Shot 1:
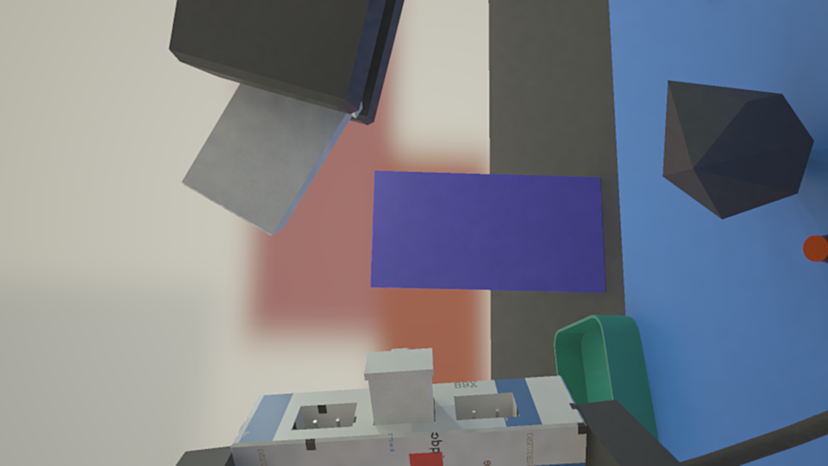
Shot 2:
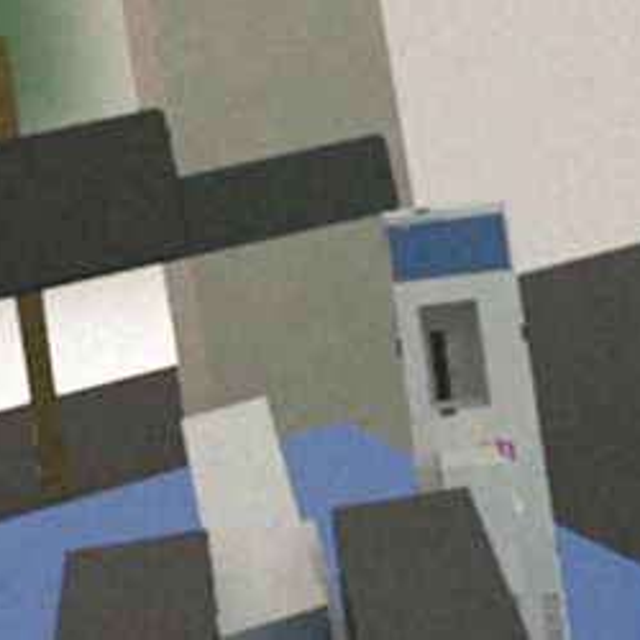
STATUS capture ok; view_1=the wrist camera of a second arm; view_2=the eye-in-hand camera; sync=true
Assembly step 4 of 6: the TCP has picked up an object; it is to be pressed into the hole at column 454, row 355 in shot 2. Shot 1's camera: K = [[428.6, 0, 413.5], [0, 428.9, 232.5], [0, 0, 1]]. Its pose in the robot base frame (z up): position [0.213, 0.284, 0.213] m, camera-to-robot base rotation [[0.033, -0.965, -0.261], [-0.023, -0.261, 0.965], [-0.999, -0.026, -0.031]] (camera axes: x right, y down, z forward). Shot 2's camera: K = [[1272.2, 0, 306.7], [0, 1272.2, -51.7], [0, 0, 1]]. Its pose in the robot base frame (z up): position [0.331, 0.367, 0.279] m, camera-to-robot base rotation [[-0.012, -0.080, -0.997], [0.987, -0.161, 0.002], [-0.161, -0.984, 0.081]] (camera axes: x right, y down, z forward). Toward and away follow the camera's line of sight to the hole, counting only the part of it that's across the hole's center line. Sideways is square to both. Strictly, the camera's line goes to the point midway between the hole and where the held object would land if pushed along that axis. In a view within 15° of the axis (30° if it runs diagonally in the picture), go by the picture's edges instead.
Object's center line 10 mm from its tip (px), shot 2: (254,539)
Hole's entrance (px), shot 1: (325,415)
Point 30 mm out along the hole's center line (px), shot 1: (306,311)
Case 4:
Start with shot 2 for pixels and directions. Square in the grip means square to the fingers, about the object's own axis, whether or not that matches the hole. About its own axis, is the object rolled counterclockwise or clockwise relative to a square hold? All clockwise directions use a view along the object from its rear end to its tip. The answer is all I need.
Counterclockwise
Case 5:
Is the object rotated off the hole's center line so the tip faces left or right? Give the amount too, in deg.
Left, 16°
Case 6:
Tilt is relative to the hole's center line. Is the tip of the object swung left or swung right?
It's swung left.
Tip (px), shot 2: (235,459)
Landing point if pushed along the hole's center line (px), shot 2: (282,377)
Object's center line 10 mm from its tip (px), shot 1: (267,155)
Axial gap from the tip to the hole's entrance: 61.8 mm
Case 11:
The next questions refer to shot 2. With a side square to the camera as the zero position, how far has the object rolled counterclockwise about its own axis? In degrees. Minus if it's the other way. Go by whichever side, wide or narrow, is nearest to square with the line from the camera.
0
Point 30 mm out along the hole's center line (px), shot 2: (467,384)
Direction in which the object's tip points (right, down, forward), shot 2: [-0.23, -0.41, 0.88]
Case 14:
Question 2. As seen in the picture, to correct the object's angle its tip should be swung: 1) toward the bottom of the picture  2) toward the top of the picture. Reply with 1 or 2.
1
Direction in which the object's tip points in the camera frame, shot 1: [-0.53, 0.85, 0.05]
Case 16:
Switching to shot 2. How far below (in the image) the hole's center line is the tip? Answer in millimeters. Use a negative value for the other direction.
3.3
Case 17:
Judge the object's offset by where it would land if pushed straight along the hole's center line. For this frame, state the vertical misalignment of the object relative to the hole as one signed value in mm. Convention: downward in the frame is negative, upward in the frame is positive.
-3.3 mm
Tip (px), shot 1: (235,208)
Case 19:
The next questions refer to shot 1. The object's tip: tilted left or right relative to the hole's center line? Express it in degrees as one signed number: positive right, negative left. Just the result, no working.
-39
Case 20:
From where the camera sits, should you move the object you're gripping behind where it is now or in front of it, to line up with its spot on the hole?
Behind
